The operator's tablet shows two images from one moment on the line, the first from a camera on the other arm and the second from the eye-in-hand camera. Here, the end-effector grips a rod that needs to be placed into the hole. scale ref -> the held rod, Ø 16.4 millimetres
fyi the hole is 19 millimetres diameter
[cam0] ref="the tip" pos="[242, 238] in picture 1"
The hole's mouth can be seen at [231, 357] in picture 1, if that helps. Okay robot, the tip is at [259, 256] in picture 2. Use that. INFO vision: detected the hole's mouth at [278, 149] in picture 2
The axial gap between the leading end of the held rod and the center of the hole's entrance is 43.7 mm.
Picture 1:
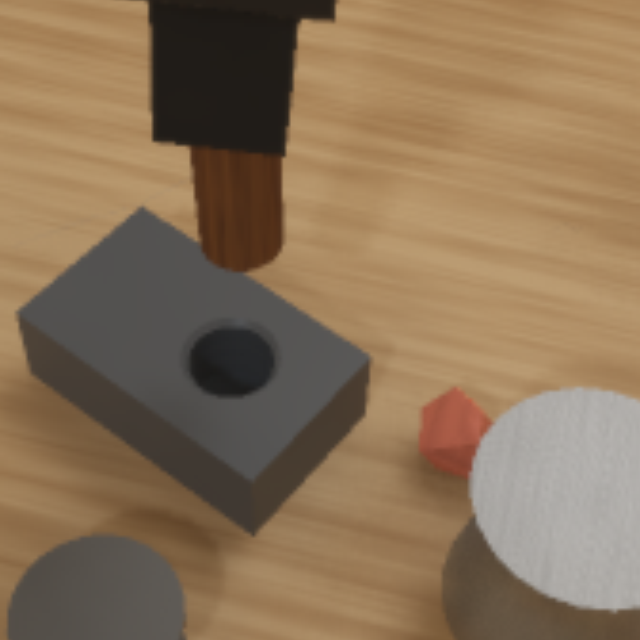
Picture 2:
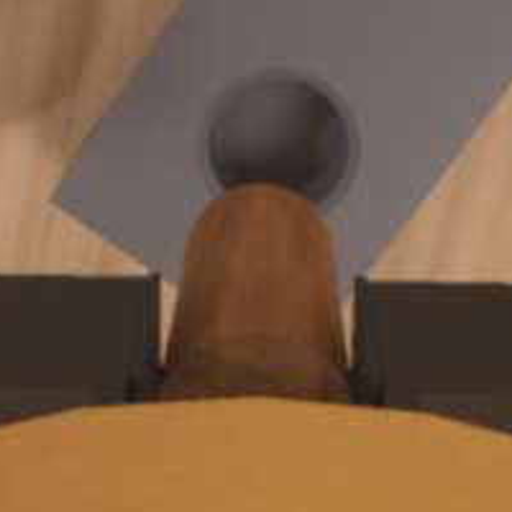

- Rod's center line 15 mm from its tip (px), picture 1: [238, 186]
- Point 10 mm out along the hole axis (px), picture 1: [229, 330]
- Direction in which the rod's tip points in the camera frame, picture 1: [-0.03, 0.60, 0.80]
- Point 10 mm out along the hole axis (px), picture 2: [279, 165]
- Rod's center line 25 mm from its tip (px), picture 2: [258, 312]
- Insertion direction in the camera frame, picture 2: [-0.02, -0.31, 0.95]
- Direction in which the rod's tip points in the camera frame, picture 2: [-0.02, -0.28, 0.96]
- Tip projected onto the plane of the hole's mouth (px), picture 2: [260, 174]
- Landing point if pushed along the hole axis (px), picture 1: [245, 367]
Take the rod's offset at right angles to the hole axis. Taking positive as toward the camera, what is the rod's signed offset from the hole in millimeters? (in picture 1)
+2.7 mm
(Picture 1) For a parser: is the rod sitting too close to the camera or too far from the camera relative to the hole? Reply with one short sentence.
It is too close to the camera.
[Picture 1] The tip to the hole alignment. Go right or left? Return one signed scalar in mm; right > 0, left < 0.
-3.1
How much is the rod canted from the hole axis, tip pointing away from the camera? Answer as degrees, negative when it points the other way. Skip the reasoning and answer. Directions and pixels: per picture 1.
0.0
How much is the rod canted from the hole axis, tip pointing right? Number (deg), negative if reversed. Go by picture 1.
1.8
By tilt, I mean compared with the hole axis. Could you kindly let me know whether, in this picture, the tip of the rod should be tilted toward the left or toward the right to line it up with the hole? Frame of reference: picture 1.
The tip should be tilted toward the left.
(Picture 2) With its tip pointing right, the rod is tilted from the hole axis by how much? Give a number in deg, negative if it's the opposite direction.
0.2
